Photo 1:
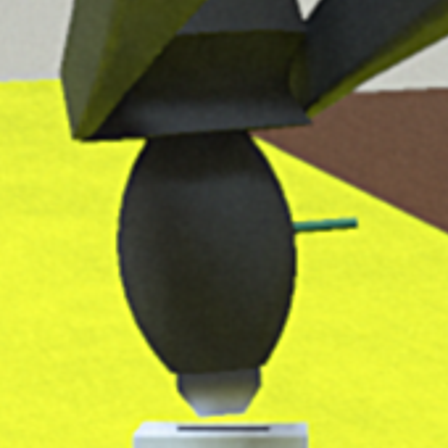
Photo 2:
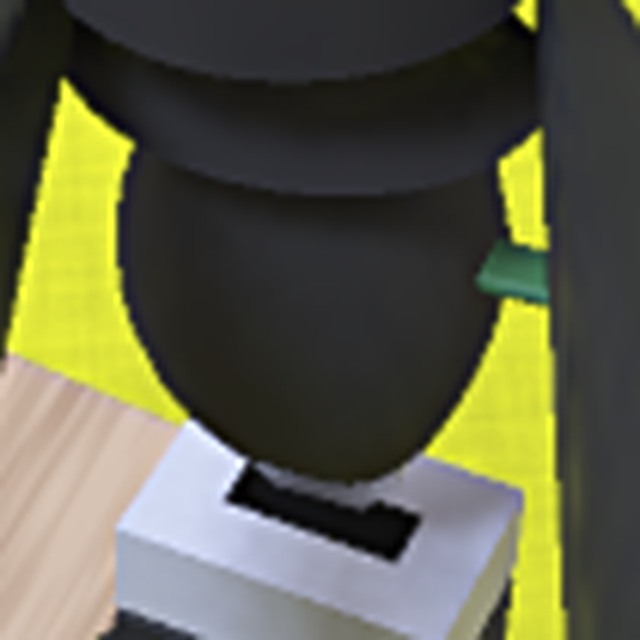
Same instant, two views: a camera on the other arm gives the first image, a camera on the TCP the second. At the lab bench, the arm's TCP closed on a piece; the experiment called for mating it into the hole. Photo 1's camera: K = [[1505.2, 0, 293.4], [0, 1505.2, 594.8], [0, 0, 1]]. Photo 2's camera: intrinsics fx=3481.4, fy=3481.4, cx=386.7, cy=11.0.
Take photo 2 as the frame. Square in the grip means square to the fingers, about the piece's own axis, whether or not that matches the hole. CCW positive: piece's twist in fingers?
-21°
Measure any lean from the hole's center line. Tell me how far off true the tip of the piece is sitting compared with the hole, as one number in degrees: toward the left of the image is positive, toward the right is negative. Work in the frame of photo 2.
-5°
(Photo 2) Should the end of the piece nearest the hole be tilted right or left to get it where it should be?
left
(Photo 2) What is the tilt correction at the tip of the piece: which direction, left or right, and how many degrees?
Left, 5°
